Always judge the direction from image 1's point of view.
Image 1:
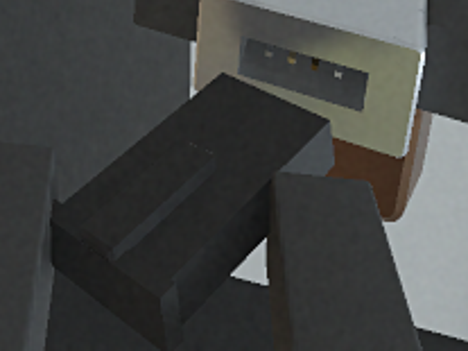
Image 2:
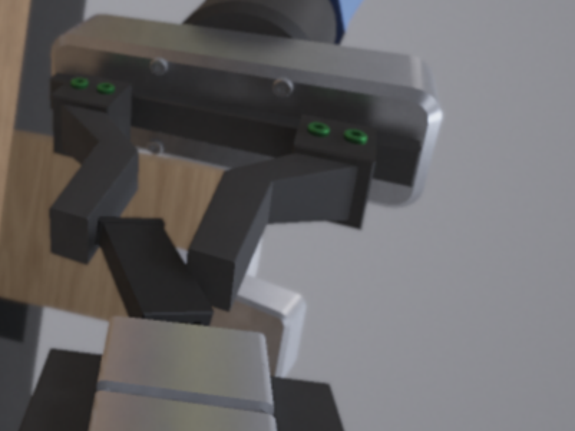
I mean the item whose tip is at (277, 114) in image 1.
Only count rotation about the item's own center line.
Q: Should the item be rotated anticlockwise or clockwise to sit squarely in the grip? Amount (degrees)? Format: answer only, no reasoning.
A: 10° clockwise
